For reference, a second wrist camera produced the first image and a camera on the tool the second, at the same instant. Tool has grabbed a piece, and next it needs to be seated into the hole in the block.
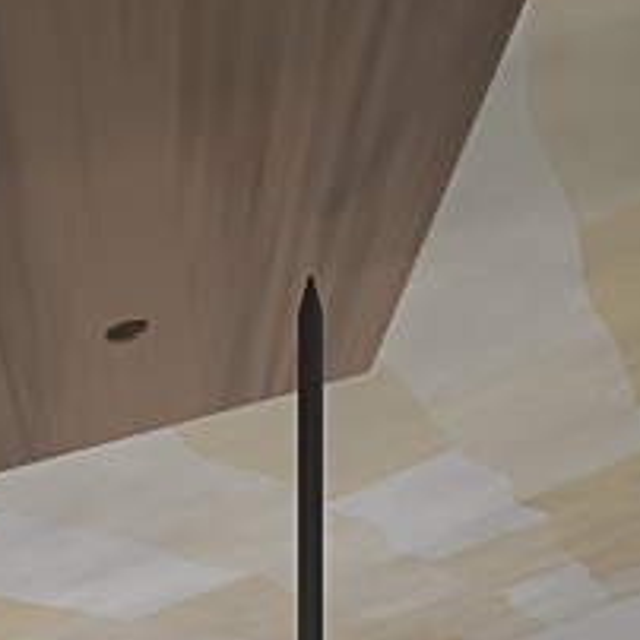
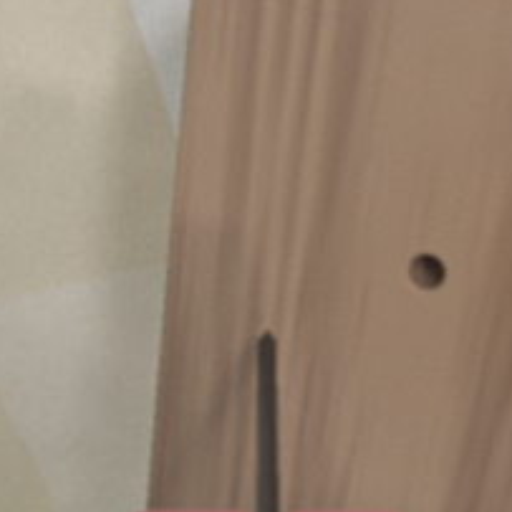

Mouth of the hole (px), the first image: (127, 331)
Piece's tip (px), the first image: (310, 275)
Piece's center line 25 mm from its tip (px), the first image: (310, 575)
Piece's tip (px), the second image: (267, 331)
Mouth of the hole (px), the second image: (425, 273)
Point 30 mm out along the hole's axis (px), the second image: (348, 396)
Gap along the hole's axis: 3.1 mm
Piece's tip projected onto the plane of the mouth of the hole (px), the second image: (276, 320)
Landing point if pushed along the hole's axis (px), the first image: (298, 240)
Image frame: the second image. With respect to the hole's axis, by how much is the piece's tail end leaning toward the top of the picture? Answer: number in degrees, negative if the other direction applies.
-1
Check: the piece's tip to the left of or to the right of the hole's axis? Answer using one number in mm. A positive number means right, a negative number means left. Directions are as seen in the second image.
-15.8
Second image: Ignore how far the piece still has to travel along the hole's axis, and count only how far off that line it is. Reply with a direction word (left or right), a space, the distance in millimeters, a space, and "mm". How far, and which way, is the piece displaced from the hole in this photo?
left 15.8 mm
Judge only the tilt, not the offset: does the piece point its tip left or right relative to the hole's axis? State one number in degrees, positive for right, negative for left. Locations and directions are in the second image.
-18
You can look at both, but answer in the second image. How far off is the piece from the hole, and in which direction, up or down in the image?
7.1 mm down
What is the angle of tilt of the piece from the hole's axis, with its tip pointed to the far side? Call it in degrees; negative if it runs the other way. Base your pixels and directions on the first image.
2
